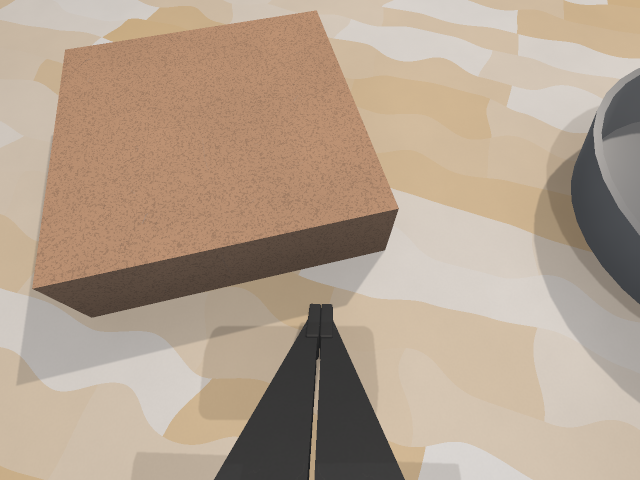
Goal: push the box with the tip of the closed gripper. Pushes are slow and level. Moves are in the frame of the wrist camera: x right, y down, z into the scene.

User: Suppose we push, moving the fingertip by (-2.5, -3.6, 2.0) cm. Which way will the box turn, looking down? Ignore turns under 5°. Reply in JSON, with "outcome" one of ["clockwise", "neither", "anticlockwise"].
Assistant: {"outcome": "neither"}

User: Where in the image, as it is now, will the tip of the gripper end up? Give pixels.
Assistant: (268, 230)

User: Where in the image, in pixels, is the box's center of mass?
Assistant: (217, 145)

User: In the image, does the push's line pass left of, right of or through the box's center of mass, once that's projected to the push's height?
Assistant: Through it

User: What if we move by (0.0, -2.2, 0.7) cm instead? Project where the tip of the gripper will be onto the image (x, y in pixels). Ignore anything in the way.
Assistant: (320, 261)

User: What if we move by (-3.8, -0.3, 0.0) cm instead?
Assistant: (232, 307)
